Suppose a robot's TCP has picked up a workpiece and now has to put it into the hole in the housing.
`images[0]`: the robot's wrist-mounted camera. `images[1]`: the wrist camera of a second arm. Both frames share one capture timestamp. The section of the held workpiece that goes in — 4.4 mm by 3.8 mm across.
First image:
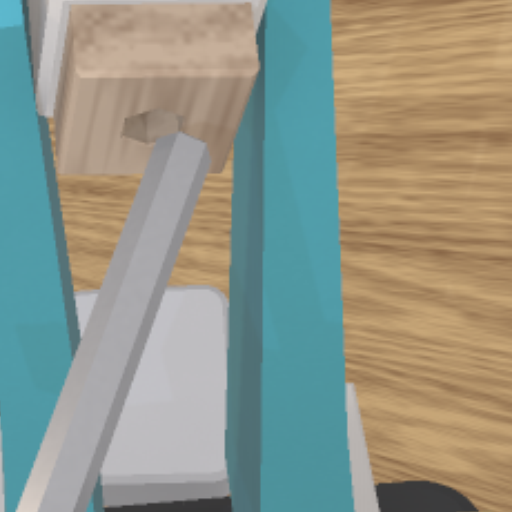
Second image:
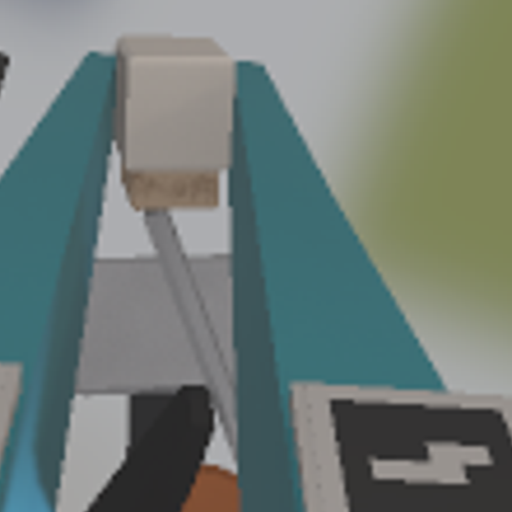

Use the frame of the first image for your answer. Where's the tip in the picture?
(185, 147)

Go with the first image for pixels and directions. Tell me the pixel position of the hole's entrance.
(153, 128)

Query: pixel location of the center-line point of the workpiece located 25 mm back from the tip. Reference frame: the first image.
(78, 436)

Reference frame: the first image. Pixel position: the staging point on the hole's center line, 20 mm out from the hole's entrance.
(175, 364)

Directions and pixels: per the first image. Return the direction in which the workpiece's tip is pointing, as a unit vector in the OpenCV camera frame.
[0.37, -0.85, 0.39]

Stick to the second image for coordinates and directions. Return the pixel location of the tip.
(154, 209)

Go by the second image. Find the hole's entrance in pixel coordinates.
(168, 195)

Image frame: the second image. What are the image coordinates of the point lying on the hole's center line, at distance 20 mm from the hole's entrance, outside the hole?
(163, 317)

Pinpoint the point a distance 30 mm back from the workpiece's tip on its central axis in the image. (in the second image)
(215, 374)

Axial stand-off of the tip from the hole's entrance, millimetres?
3 mm

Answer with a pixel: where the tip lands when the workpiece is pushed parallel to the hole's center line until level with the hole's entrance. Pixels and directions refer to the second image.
(154, 192)

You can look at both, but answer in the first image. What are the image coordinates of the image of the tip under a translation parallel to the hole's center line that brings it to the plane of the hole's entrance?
(182, 116)

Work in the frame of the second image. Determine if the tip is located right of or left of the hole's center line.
left

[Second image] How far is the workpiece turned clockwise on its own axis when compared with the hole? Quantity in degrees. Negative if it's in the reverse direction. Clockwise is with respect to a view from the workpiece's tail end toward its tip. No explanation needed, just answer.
-21

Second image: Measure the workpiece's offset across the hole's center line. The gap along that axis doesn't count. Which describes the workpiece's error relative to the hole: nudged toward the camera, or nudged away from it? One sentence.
It's nudged away from the camera.

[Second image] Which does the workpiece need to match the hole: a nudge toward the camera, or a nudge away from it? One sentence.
It needs a nudge toward the camera.

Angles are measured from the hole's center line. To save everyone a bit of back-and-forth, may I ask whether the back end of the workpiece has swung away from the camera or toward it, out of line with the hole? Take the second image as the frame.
Away

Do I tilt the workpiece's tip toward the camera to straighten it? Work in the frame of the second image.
No.

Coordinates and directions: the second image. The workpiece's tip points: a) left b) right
a

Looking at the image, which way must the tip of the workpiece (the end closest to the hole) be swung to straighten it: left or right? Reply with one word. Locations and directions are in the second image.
right
